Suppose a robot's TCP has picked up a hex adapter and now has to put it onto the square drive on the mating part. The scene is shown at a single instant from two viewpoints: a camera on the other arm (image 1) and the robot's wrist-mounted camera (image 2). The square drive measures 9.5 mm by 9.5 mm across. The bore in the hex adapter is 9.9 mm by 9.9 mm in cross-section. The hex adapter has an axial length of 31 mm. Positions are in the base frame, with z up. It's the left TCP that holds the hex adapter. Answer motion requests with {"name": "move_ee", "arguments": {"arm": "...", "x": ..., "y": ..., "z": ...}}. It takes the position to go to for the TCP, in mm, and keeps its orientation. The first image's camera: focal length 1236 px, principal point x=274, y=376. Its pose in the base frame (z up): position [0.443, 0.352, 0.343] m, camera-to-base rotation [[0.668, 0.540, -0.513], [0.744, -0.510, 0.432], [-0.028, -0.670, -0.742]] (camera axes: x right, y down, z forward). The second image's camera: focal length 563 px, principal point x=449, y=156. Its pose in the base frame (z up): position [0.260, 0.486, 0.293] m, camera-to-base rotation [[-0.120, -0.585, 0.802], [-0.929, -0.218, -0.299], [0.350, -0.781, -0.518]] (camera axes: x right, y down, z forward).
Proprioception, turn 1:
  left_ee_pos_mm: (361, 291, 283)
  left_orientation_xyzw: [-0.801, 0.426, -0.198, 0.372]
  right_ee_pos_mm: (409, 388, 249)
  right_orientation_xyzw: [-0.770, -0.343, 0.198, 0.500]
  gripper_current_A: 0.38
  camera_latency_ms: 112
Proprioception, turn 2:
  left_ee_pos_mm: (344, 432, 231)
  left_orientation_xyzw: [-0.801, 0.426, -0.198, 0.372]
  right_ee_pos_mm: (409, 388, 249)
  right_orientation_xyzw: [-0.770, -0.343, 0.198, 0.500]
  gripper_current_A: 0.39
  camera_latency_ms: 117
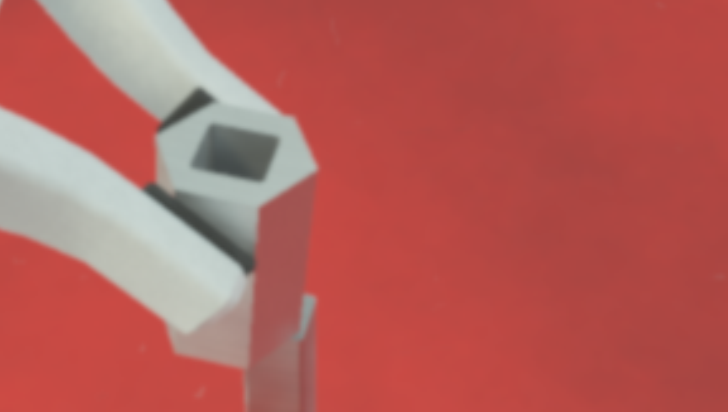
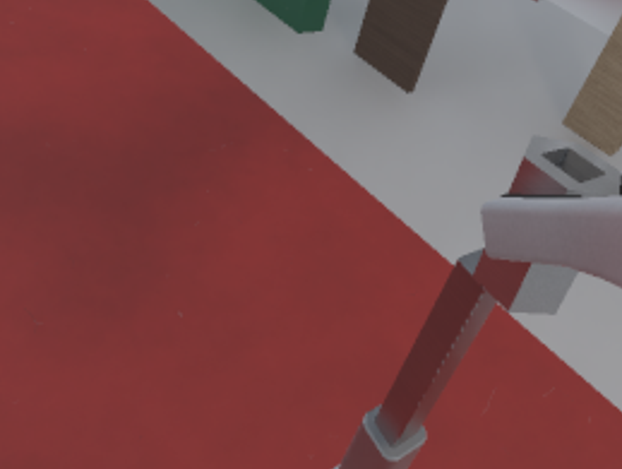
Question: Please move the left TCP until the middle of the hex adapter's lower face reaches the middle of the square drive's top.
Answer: {"name": "move_ee", "arguments": {"arm": "left", "x": 348, "y": 439, "z": 230}}
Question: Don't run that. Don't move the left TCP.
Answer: {"name": "move_ee", "arguments": {"arm": "left", "x": 344, "y": 432, "z": 231}}
